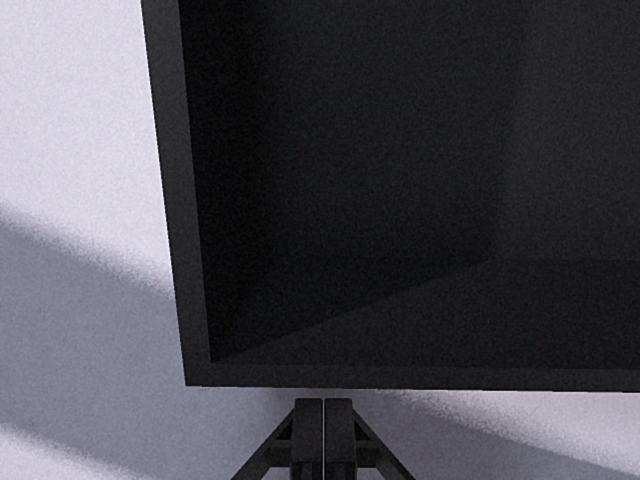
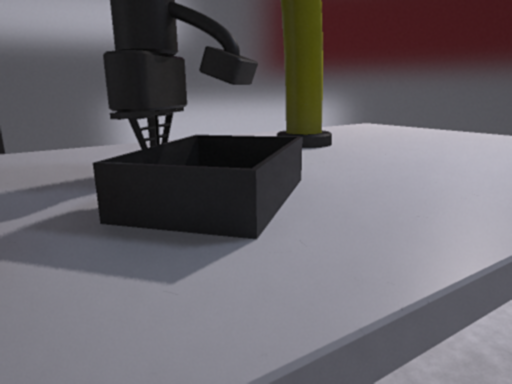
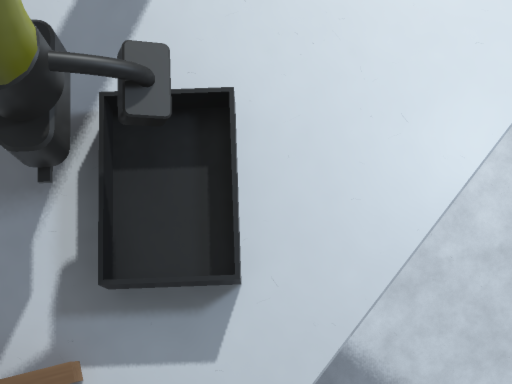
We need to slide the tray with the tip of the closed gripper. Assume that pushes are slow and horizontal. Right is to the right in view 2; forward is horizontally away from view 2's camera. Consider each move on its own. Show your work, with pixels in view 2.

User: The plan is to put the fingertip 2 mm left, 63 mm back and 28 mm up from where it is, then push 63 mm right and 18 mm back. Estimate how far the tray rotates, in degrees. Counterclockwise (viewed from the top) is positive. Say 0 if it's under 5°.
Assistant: Center of mass: (218, 181)
Path: (134, 155) to (202, 157)
The line of the push goes through the center of mass.
That leaves almost no lever to turn it.
Answer: 0

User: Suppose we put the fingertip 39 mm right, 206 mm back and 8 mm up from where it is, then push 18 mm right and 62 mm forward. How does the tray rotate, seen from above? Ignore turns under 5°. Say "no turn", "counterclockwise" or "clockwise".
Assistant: Center of mass: (218, 181)
Path: (132, 236) to (186, 202)
The line of the push goes through the center of mass.
That leaves almost no lever to turn it.
Answer: no turn

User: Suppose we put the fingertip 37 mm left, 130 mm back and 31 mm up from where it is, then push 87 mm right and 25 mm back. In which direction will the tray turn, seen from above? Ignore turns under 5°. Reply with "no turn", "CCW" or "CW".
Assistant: Center of mass: (218, 181)
Path: (56, 168) to (170, 174)
Looking along the push, its line passes 75 mm right of the center of mass.
Pushing on the right turns it counterclockwise.
Answer: CCW
